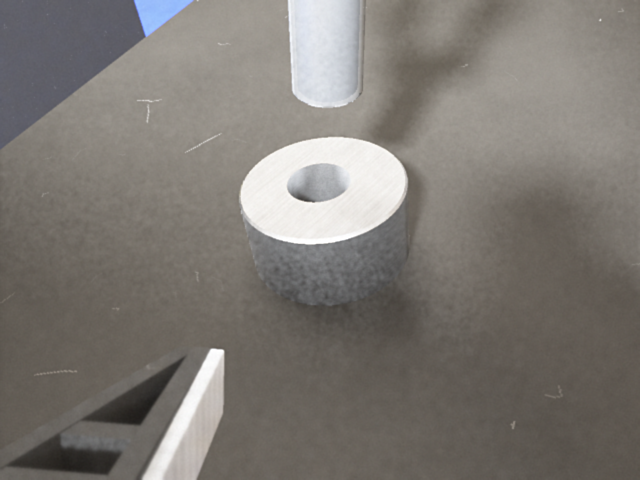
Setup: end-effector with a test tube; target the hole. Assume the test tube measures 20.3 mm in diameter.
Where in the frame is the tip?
[327, 91]

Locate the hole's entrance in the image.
[318, 182]

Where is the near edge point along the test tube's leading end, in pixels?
[330, 107]

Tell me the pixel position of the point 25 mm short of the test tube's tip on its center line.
[327, 5]

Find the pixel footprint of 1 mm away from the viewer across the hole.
1.8

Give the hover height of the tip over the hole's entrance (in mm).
33 mm

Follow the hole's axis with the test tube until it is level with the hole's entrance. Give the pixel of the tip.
[338, 182]

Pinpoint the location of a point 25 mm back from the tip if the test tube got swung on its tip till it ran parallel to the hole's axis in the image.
[317, 6]

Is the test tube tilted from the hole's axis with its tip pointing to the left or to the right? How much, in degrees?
left, 6°

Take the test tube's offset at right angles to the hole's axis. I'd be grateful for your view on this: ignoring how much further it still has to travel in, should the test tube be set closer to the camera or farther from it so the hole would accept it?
farther

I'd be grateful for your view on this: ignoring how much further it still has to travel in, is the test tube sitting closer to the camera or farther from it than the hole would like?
closer

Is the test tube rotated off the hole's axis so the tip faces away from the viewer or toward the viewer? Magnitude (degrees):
0°
